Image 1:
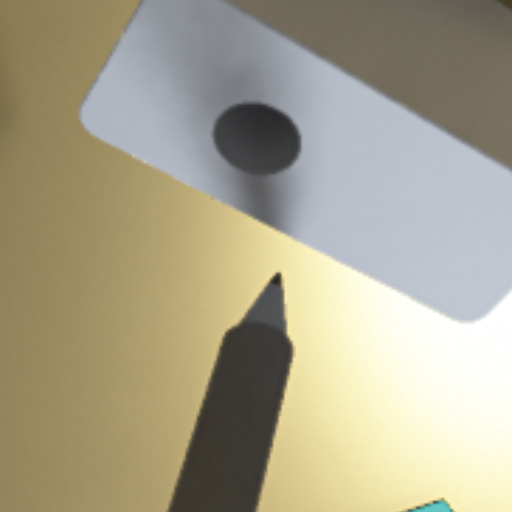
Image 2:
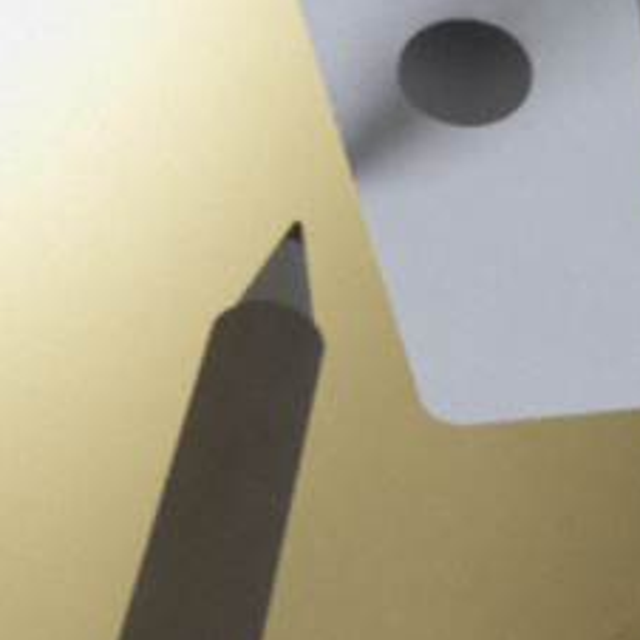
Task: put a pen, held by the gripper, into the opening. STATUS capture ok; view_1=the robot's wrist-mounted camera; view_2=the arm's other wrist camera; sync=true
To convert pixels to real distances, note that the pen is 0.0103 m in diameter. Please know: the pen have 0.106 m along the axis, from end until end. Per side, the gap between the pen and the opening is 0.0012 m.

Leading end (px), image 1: (278, 274)
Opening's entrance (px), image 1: (257, 139)
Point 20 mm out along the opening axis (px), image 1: (228, 228)
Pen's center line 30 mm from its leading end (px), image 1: (236, 425)
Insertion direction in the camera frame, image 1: [0.00, -0.58, 0.81]
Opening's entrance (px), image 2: (465, 74)
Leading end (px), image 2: (297, 224)
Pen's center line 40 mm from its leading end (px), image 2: (210, 565)
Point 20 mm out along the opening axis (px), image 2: (445, 219)
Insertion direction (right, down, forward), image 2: [0.00, -0.58, 0.81]
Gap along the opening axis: 1.5 mm
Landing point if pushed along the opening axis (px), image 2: (300, 213)
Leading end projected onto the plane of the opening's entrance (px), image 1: (280, 267)

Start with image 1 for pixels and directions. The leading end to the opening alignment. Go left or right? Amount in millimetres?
Left, 8.4 mm

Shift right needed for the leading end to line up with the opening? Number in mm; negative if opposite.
-8.4

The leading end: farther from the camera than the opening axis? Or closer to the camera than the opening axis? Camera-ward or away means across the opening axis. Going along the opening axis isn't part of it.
Farther

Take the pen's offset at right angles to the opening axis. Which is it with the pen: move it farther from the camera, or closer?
Move it closer to the camera, 22.7 mm.

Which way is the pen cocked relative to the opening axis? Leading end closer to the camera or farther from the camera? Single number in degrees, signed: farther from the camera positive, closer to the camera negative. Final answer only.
0

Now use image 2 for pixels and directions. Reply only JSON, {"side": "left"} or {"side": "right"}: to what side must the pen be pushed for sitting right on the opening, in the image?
{"side": "right"}

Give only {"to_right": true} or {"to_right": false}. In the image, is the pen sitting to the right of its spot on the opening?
{"to_right": false}
